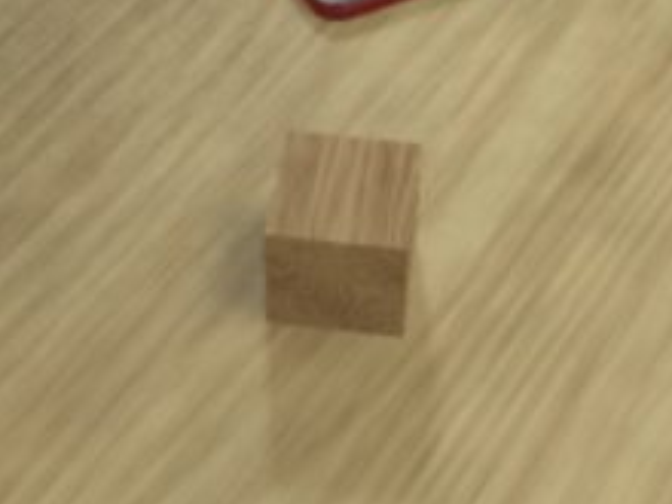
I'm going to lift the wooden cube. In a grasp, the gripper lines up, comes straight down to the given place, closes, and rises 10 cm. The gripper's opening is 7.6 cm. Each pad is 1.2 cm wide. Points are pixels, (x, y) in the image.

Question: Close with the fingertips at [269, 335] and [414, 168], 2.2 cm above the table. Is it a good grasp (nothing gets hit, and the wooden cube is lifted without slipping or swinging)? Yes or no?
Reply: Yes
